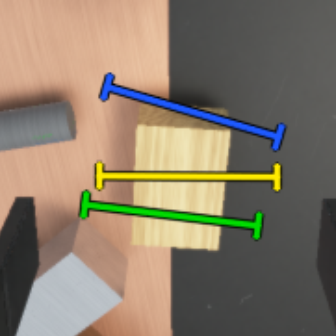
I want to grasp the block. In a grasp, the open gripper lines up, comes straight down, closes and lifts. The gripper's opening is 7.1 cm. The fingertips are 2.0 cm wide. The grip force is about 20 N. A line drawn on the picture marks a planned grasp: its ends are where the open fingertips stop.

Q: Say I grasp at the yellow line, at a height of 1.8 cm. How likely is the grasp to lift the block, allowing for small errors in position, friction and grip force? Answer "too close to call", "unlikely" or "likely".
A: likely
